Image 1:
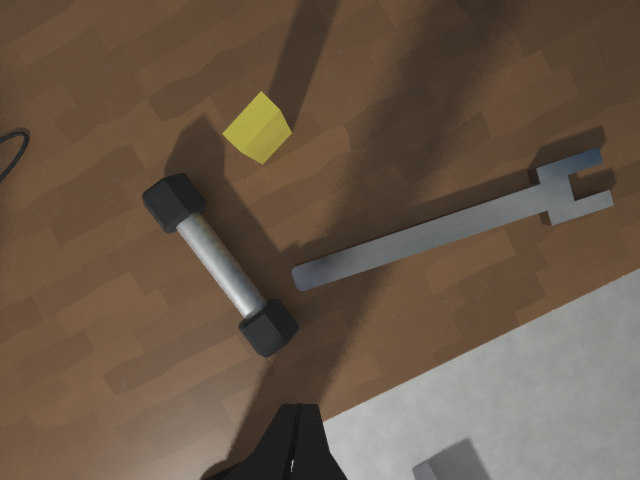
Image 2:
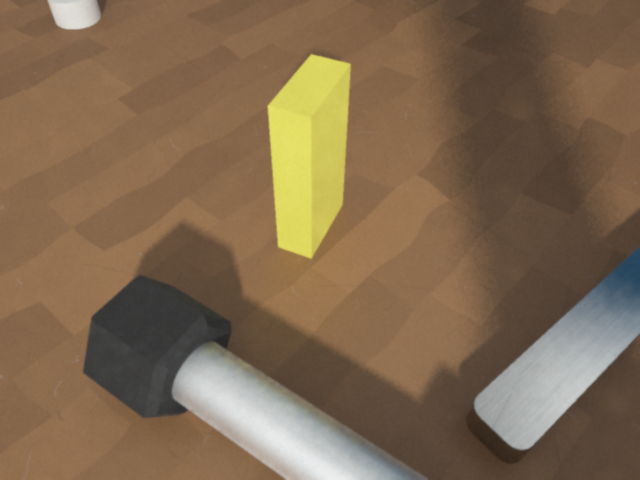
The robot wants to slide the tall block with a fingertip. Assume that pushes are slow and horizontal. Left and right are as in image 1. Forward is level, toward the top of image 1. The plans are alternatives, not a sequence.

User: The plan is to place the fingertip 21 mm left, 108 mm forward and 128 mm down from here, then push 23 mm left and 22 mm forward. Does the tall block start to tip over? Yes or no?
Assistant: Yes

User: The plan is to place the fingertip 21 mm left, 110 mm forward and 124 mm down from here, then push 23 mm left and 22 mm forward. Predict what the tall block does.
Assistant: It starts to tip over.

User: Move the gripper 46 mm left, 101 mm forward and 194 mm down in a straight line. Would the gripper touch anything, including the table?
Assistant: Yes.

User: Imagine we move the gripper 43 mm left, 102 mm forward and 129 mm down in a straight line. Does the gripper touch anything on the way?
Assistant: No
